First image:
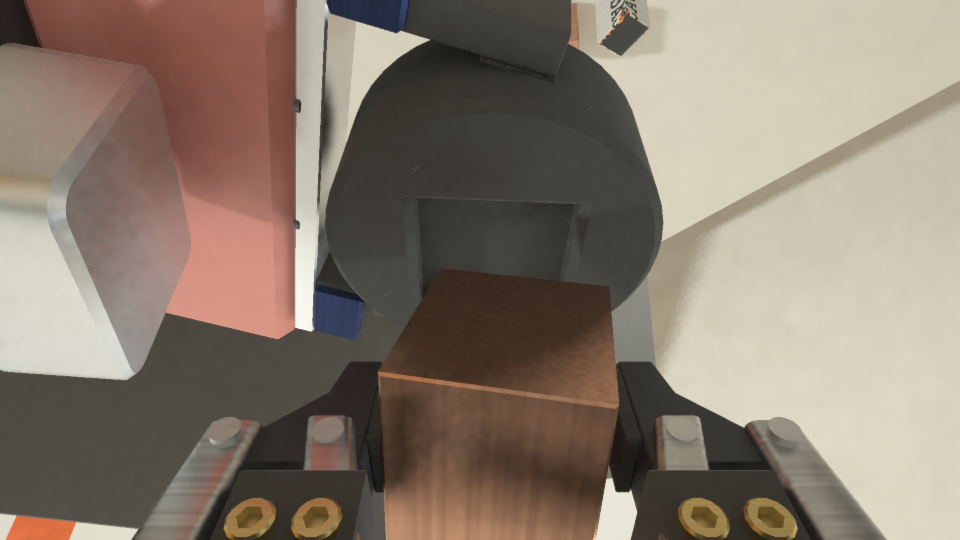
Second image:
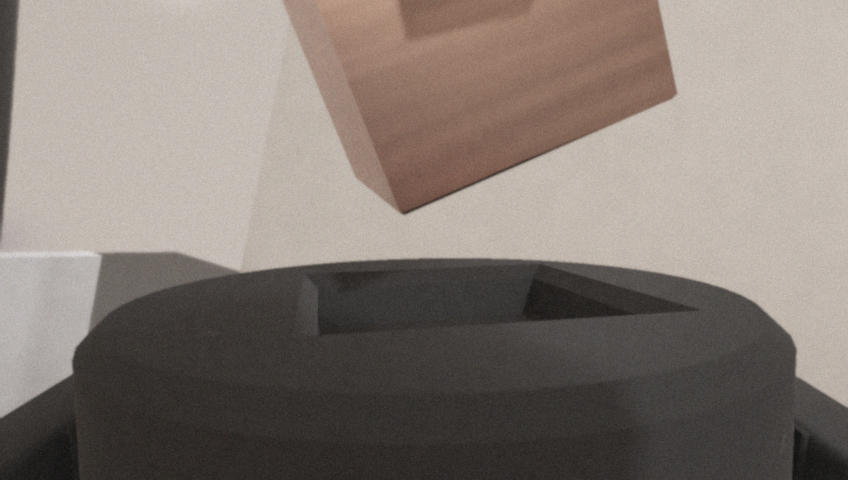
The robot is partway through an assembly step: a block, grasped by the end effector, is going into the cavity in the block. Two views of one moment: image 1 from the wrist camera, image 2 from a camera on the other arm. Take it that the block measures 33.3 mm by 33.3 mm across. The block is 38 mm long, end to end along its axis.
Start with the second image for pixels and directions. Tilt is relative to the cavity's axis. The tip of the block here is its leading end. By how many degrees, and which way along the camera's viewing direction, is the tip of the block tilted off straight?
16° away from the camera
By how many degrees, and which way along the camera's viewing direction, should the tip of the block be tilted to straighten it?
16° toward the camera
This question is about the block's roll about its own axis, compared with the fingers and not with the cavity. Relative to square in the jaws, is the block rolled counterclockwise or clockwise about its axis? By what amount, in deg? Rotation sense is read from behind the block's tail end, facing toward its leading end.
Clockwise, 2°
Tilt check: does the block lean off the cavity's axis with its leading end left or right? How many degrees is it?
Right, 18°
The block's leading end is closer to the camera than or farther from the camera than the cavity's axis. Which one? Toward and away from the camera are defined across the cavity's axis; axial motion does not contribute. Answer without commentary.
Farther
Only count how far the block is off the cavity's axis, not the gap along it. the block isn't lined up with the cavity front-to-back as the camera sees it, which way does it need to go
forward, toward the camera
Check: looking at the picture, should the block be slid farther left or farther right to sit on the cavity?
Farther left
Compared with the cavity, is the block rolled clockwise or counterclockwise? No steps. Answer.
Counterclockwise
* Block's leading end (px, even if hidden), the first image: [517, 348]
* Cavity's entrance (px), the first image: [492, 266]
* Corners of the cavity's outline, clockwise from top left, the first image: [411, 203], [581, 210], [558, 317], [420, 311]
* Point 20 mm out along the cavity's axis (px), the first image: [491, 337]
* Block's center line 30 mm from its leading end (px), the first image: [496, 446]
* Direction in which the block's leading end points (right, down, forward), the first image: [0.18, -0.40, 0.90]
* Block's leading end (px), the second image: [487, 146]
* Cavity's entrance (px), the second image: [458, 287]
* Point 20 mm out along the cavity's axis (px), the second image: [456, 124]
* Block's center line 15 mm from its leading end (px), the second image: [450, 34]
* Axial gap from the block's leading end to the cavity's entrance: 0.0180 m
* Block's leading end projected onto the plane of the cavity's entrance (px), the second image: [488, 279]
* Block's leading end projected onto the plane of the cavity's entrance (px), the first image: [516, 284]
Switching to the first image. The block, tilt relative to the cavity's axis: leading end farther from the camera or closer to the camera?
Farther
